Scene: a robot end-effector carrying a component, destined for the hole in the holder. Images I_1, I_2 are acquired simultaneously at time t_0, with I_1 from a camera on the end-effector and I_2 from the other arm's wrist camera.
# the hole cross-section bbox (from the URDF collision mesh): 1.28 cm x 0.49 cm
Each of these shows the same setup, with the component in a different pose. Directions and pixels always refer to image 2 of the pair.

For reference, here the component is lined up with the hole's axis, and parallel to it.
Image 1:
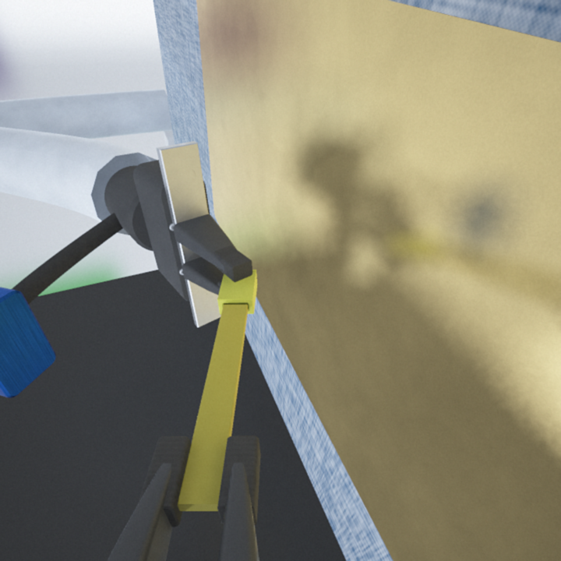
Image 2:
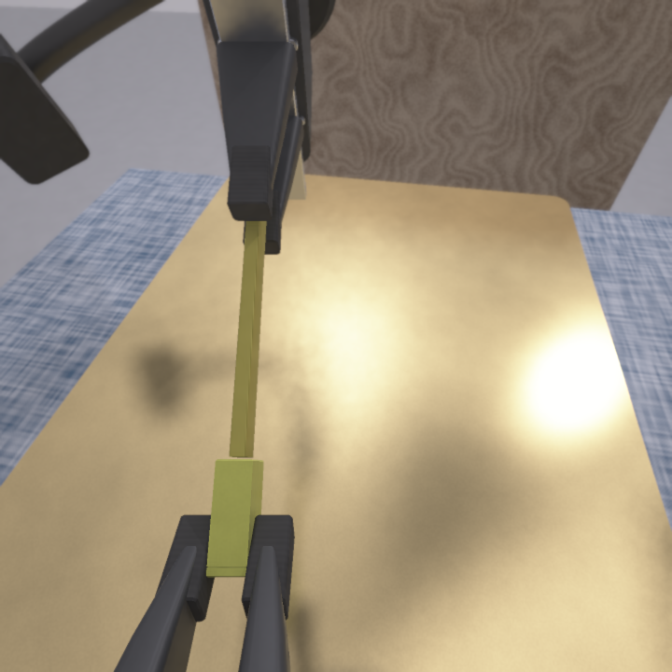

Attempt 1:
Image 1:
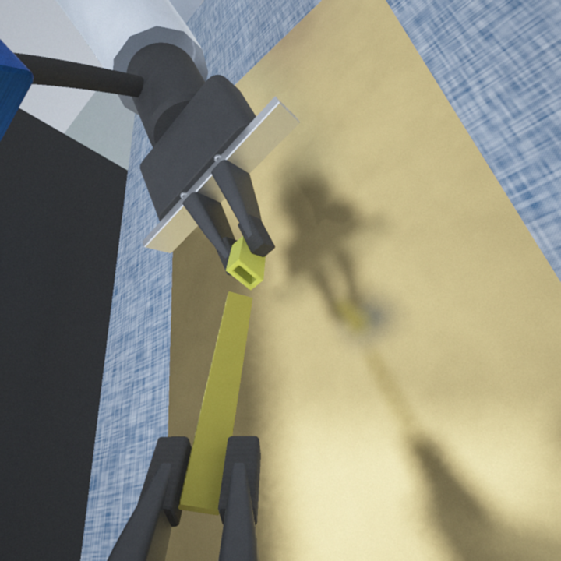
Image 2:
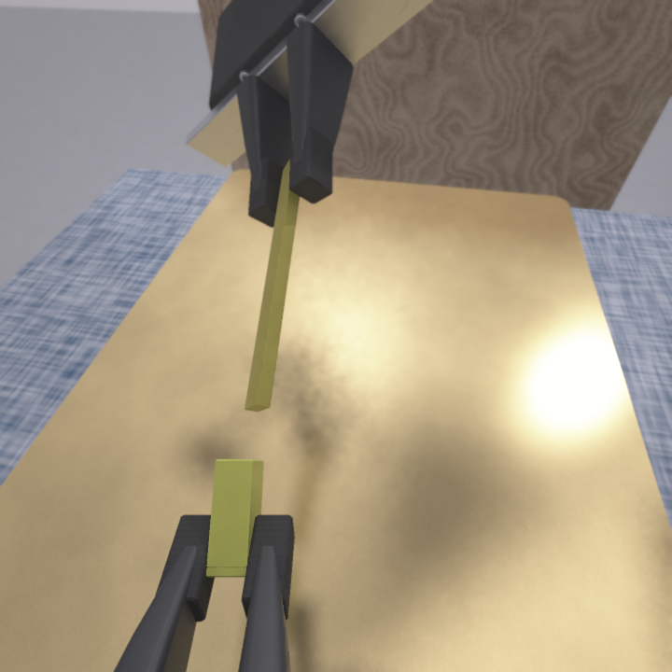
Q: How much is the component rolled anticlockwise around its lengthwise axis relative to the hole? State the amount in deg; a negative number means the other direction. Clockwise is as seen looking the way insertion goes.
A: 27

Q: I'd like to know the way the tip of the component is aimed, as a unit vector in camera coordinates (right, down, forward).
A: [-0.09, 0.94, -0.34]

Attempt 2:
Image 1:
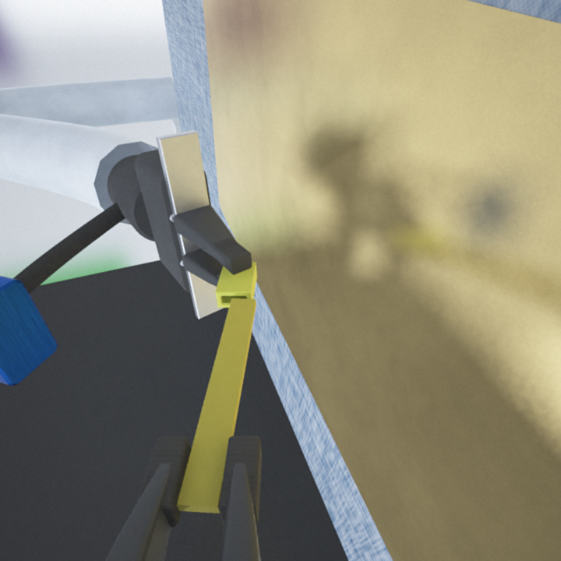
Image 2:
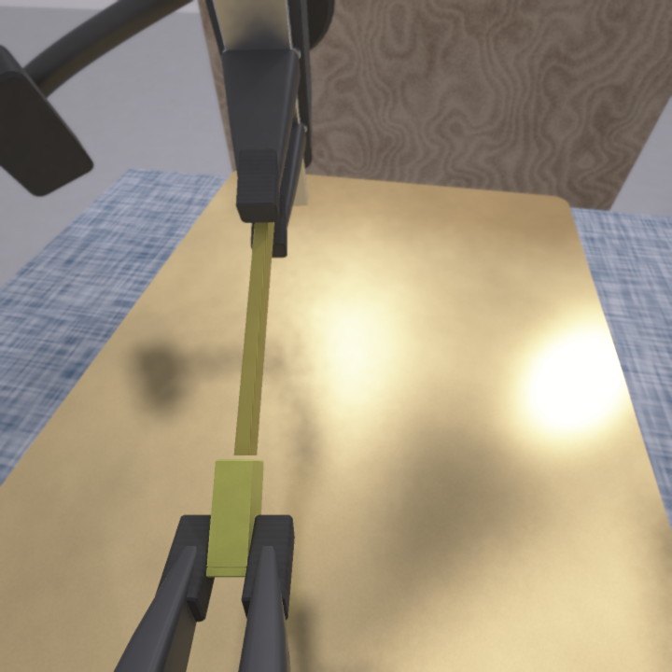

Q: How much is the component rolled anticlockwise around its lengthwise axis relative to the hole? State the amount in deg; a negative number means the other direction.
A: 0

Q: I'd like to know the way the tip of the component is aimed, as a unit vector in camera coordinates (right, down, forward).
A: [-0.03, 0.96, -0.27]

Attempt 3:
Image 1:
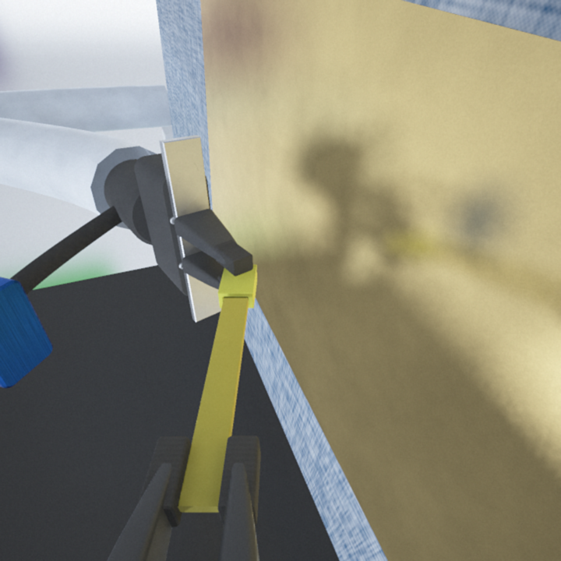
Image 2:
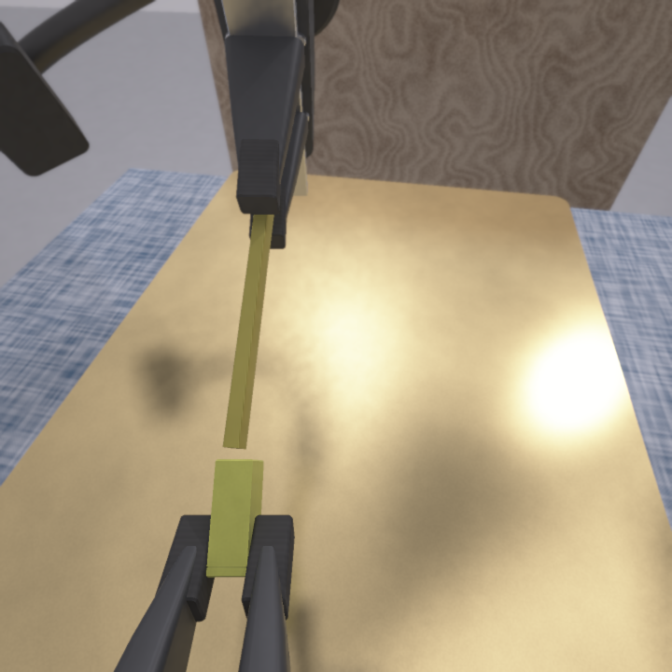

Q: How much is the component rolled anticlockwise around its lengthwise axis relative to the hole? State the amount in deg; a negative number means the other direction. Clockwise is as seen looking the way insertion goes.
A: 1

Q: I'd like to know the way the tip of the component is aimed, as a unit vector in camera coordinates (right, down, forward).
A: [-0.06, 0.96, -0.29]
